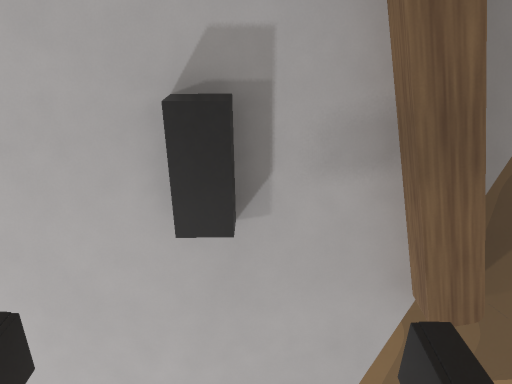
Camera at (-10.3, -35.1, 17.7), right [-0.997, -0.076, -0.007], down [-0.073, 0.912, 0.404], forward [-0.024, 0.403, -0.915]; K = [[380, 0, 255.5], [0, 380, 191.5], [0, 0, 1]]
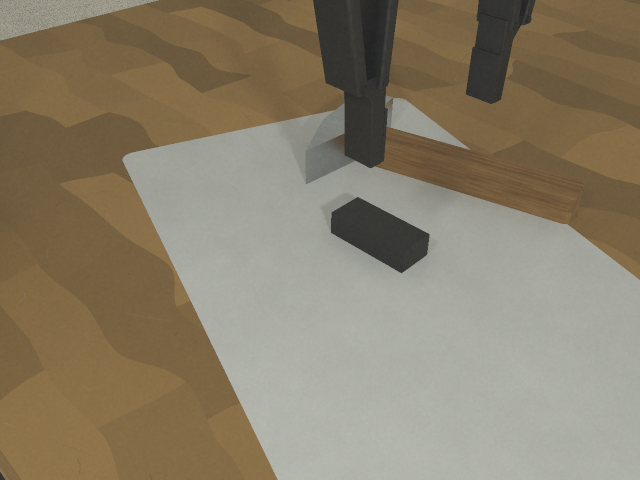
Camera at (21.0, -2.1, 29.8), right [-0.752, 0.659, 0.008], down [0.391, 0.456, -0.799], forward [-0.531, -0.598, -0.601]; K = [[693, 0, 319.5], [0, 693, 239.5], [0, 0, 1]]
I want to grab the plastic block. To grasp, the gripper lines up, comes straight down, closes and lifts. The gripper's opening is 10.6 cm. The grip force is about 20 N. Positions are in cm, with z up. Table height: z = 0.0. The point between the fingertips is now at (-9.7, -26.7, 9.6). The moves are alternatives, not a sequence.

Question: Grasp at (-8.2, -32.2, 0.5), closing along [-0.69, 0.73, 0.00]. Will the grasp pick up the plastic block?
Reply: No

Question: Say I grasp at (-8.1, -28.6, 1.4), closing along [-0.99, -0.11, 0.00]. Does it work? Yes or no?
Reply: Yes

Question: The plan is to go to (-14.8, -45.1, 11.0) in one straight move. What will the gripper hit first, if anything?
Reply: Nothing

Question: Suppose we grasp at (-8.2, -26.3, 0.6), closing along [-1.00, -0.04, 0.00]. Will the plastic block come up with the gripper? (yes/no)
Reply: yes

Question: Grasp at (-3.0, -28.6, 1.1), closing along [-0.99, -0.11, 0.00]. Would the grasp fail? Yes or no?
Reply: Yes

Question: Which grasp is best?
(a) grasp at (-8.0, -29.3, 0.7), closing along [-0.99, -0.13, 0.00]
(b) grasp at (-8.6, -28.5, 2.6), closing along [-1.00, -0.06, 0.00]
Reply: (a)

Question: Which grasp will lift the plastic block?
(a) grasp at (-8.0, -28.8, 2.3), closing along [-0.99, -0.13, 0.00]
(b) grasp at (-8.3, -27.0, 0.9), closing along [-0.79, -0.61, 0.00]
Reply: (b)

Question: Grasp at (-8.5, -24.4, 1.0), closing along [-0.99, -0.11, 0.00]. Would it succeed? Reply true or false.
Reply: false

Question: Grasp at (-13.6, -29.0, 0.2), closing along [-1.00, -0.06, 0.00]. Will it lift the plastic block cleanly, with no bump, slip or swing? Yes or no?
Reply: No
